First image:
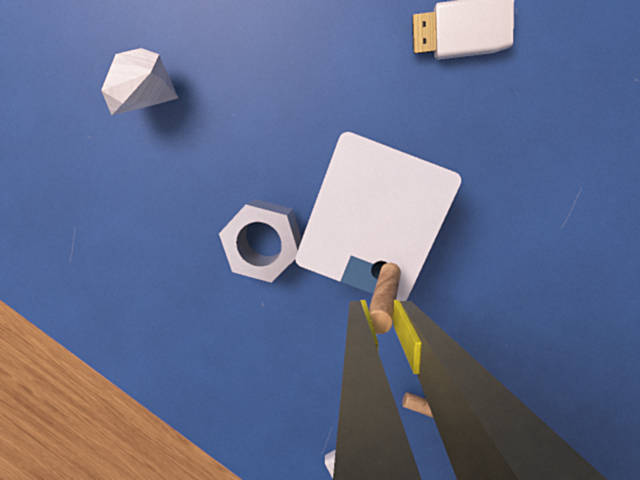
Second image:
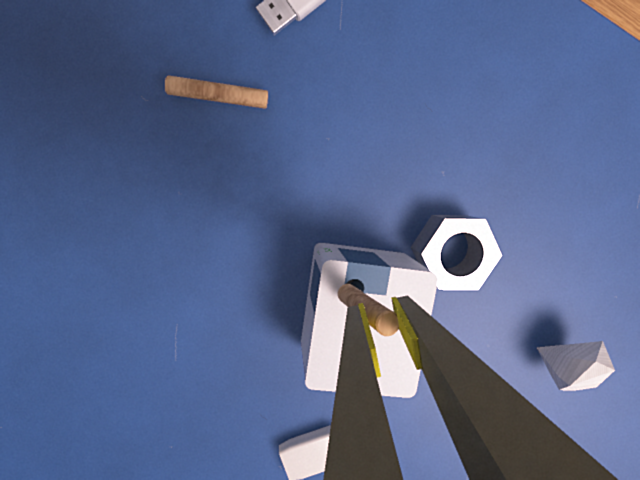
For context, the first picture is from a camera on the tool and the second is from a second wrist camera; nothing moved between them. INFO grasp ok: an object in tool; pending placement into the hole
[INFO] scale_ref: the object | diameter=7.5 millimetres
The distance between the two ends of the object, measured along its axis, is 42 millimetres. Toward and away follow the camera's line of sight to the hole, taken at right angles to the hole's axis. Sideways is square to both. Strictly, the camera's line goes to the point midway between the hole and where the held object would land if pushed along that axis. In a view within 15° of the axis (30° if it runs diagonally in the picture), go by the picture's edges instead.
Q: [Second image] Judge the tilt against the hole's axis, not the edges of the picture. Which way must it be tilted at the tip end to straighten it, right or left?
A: right
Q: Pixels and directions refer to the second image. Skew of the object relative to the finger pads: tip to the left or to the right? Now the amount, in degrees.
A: Left, 14 degrees
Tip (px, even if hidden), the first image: (390, 271)
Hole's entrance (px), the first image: (381, 270)
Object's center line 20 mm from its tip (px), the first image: (385, 292)
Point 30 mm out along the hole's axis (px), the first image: (385, 300)
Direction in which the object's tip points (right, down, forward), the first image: [0.24, -0.30, 0.92]
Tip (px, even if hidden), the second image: (346, 293)
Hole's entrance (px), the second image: (354, 288)
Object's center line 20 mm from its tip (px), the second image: (363, 305)
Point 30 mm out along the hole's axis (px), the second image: (370, 314)
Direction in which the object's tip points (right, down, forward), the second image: [-0.22, -0.10, 0.97]
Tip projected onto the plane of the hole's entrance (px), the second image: (345, 291)
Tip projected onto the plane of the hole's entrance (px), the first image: (390, 269)
